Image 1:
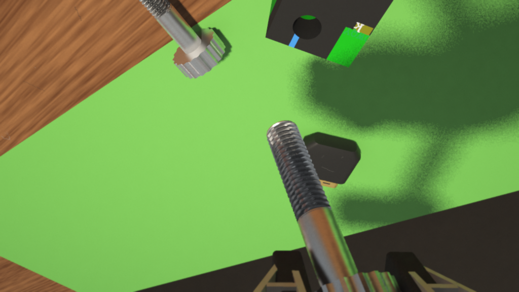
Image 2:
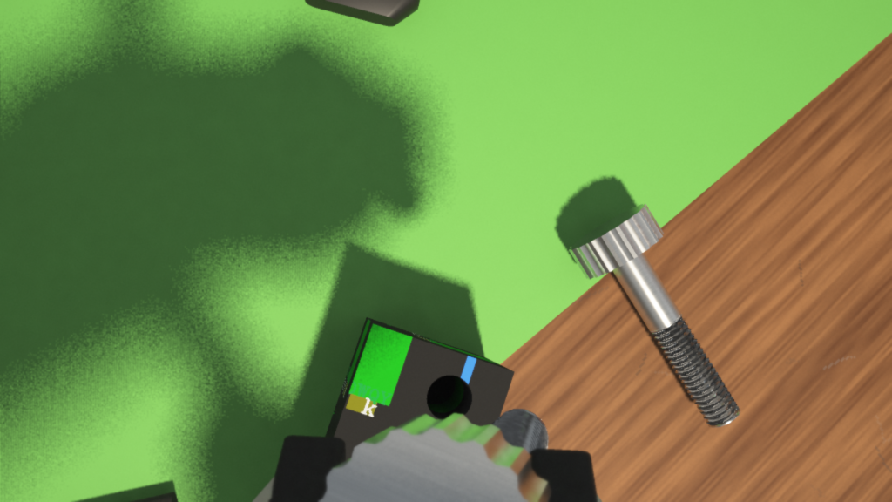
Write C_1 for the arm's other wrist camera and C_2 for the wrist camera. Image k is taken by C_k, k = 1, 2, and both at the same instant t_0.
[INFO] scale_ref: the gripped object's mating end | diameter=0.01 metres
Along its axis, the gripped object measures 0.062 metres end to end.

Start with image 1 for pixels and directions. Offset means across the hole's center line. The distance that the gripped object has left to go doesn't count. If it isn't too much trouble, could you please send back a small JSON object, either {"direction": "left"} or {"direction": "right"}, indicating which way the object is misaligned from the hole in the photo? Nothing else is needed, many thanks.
{"direction": "left"}

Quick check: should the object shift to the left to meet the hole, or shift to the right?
It should shift to the right.

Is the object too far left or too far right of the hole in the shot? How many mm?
Left, 4.9 mm

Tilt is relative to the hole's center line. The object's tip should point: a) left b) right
b

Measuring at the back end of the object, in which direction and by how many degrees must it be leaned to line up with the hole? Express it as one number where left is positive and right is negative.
+21°

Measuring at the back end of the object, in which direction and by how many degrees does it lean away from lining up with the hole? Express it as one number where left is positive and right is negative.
-21°
